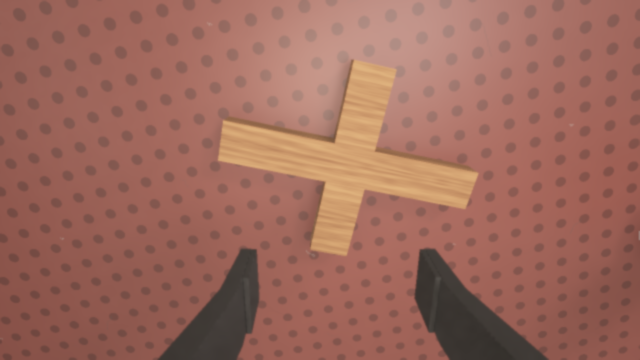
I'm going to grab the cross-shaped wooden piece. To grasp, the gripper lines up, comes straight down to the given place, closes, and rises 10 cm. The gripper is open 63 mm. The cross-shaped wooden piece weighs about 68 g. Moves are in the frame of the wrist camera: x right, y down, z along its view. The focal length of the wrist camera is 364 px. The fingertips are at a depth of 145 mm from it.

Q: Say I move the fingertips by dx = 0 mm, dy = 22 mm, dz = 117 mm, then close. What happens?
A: A finger catches its edge, and pushes it aside.
